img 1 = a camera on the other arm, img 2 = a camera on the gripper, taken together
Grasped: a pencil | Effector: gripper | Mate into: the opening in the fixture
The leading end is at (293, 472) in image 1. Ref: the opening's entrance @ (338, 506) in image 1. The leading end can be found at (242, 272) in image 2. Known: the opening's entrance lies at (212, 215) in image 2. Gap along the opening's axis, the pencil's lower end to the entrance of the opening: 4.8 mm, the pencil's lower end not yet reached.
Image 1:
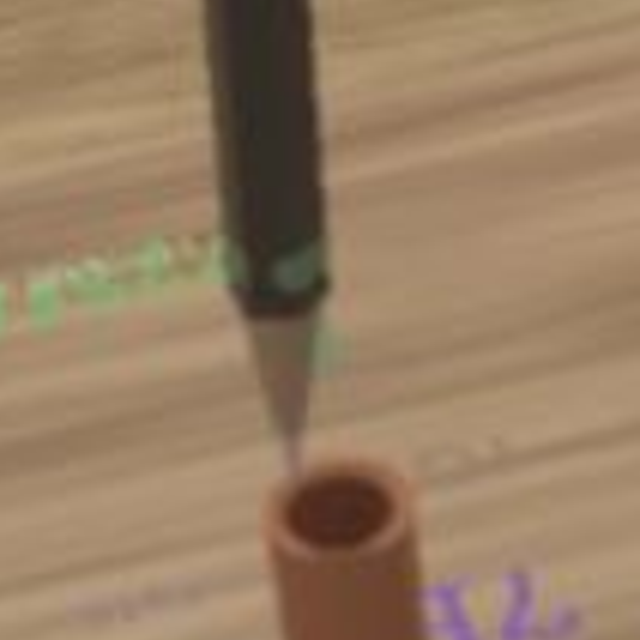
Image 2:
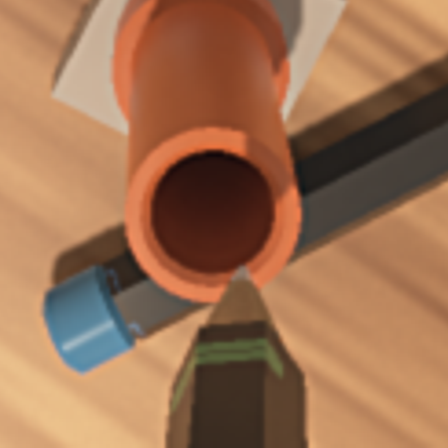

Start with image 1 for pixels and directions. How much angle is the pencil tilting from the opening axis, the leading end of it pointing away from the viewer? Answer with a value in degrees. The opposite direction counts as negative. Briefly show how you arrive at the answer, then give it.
If it were straight, the pencil would be seen about 49° from end-on
It's seen about 51° from end-on
Its tail end leans 51 - 49 = 2° away from the viewer, so its leading end points toward the viewer
Answer: -2
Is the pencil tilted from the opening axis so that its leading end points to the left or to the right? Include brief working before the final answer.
Leading end at (293, 472)
50 mm back along its center line: (260, 50)
If it were straight, that would be at (237, 63)
The difference has a component of 24.3 px to the right
At about 10.78 px/mm, that's 24.3 / 10.78 = 2.3 mm
Its tail end leans asin(2.3 / 50) = 3° that way, so its leading end points to the left
Answer: left
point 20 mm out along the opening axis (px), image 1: (318, 353)
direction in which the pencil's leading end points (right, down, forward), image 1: [0.07, 0.86, 0.51]
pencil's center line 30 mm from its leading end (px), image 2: (236, 425)
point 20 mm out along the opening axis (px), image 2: (220, 303)
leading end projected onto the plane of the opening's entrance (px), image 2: (240, 251)
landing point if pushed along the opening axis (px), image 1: (298, 507)
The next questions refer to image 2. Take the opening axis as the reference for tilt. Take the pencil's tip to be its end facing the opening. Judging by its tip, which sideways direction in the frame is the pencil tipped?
Right
